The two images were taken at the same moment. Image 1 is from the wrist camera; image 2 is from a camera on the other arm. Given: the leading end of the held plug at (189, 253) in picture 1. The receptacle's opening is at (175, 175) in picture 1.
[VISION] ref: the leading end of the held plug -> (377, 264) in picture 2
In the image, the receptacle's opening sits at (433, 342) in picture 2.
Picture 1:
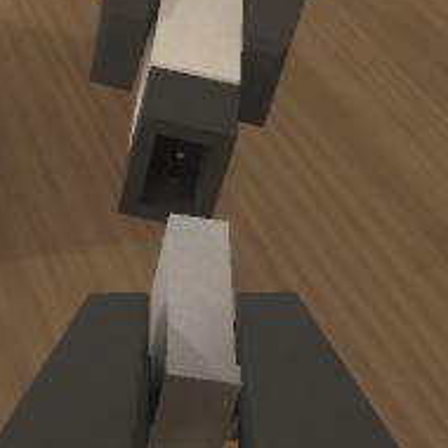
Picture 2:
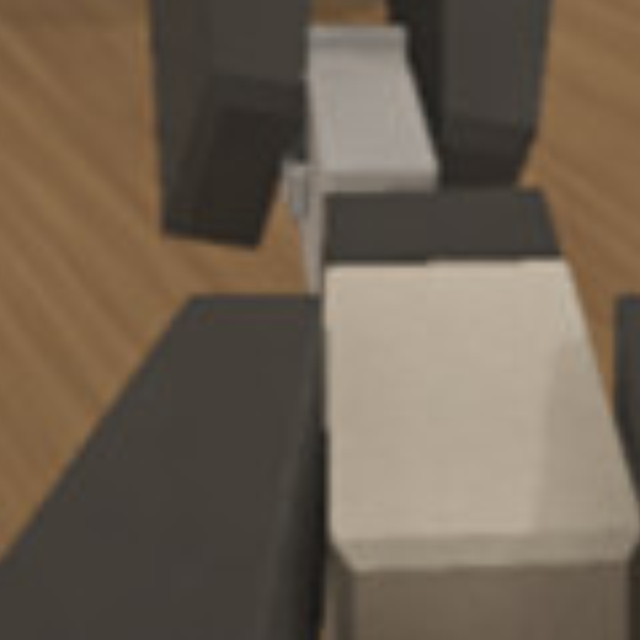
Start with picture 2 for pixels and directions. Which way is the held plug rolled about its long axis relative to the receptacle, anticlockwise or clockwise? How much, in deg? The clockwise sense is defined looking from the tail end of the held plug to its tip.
2° anticlockwise
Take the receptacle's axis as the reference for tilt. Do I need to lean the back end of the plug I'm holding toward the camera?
No.
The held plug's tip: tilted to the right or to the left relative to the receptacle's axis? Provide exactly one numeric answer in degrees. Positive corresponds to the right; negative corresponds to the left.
3
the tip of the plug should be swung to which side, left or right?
left
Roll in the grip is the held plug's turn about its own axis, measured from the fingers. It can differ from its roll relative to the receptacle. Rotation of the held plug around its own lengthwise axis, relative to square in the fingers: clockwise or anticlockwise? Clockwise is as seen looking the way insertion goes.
clockwise
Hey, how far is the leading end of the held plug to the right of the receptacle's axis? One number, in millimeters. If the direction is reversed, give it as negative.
-2.7
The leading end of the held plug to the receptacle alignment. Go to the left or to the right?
right
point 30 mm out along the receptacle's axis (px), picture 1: (150, 392)
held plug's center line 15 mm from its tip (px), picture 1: (190, 363)
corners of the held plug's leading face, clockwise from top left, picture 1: (170, 211), (228, 220), (208, 293), (152, 285)
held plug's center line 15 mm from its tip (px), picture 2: (356, 161)
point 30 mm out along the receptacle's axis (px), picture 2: (408, 156)
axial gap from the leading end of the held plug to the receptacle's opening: 11.6 mm
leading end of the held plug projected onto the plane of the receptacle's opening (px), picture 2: (384, 346)
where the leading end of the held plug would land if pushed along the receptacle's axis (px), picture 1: (196, 181)
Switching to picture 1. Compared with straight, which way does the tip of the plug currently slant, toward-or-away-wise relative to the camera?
Away from the camera
